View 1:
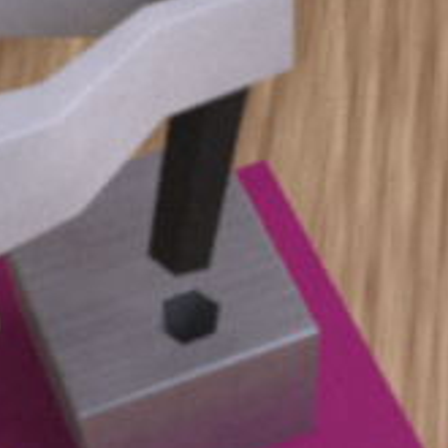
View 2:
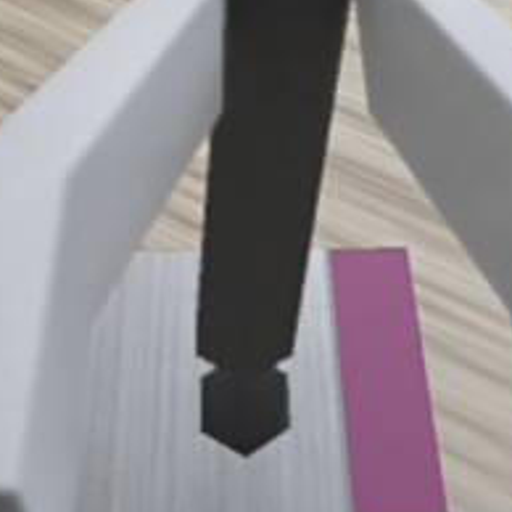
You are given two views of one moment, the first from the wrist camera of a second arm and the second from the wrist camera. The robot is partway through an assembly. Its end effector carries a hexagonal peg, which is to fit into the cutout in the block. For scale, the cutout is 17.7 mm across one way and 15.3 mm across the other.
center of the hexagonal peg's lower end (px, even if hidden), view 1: (180, 251)
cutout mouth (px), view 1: (187, 316)
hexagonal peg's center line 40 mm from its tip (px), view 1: (202, 133)
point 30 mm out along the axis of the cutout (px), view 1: (179, 242)
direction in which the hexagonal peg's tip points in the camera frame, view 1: [-0.17, 0.44, 0.88]
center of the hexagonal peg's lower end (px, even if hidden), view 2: (243, 335)
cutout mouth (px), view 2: (244, 402)
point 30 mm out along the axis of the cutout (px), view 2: (249, 322)
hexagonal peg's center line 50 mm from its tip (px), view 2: (271, 94)
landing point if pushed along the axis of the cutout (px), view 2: (240, 401)
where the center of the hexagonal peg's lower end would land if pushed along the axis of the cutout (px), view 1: (187, 313)

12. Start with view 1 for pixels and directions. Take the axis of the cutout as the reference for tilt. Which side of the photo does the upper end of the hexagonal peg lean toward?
The right.

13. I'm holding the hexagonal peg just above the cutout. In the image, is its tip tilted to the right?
No

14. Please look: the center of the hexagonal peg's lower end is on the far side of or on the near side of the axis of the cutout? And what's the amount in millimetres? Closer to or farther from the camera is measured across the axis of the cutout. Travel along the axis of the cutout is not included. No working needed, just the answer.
far side, 1 mm

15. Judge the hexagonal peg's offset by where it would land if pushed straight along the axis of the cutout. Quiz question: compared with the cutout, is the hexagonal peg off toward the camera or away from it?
Away from it
